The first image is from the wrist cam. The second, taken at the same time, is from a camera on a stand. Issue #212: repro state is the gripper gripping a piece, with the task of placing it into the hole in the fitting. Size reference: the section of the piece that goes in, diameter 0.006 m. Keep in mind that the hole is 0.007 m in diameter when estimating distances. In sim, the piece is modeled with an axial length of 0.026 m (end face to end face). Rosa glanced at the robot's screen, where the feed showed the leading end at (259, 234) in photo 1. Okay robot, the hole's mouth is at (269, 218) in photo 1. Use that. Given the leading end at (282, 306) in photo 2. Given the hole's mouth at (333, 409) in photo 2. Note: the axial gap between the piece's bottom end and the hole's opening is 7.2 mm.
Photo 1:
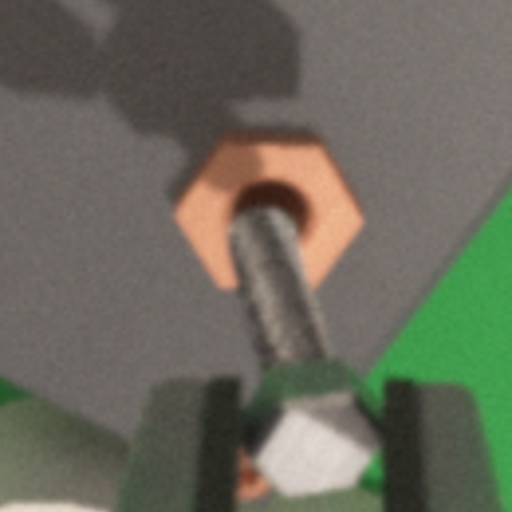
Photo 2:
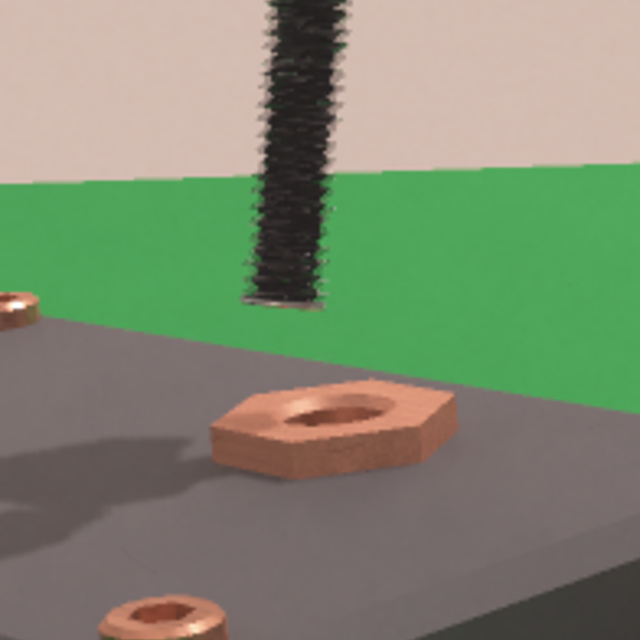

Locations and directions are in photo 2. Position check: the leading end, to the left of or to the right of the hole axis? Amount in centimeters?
0.27 cm left
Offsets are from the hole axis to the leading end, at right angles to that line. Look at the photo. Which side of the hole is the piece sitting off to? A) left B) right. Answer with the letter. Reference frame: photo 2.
A
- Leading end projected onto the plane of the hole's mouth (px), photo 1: (262, 192)
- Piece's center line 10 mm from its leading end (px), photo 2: (296, 154)
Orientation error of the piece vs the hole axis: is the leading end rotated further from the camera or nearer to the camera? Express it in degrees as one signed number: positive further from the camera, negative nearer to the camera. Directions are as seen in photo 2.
-9
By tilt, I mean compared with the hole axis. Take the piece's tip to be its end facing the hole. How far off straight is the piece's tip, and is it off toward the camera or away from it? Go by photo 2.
9°, toward the camera
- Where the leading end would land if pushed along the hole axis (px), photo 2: (292, 412)
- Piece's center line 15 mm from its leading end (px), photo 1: (291, 350)
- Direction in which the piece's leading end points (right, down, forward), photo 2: [-0.09, 1.00, 0.00]
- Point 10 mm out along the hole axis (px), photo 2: (319, 261)
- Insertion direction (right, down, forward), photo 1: [-0.04, -0.38, 0.92]
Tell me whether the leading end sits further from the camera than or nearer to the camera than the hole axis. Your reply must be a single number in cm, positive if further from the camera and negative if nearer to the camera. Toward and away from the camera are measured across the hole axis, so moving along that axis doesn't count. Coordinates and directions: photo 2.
0.03
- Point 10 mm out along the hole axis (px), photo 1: (265, 278)
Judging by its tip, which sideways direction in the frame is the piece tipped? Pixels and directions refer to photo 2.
Left
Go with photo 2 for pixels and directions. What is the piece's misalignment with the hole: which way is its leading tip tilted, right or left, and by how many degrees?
Left, 10 degrees
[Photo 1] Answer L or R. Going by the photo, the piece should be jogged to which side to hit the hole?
R
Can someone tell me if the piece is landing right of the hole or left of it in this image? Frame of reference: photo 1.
It's landing left of it.
